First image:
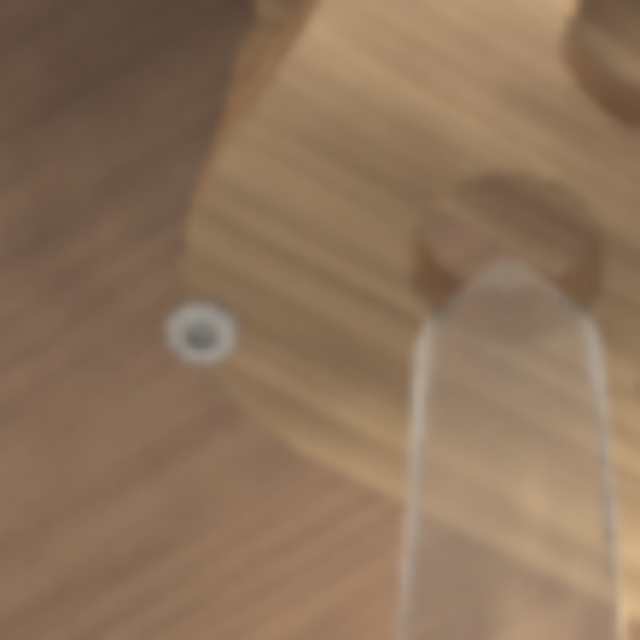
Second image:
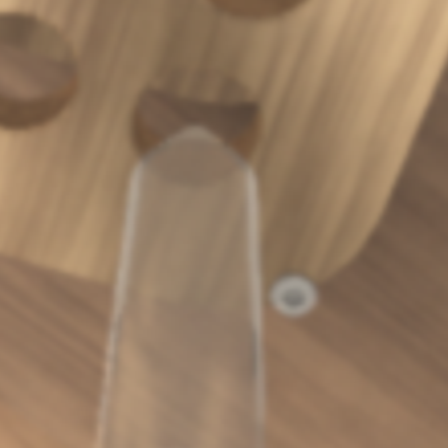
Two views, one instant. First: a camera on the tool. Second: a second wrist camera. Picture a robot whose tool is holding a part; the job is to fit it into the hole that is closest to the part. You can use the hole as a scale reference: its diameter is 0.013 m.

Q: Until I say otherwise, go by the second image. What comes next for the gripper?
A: It's lined up and straight, so push it straight in.
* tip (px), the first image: (508, 278)
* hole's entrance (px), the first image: (508, 261)
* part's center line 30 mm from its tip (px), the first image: (511, 552)
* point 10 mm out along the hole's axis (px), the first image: (509, 338)
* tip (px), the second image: (196, 139)
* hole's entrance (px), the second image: (196, 128)
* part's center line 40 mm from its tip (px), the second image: (182, 400)
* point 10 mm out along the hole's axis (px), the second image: (193, 178)
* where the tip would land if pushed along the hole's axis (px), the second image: (196, 128)
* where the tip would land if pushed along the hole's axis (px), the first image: (508, 261)
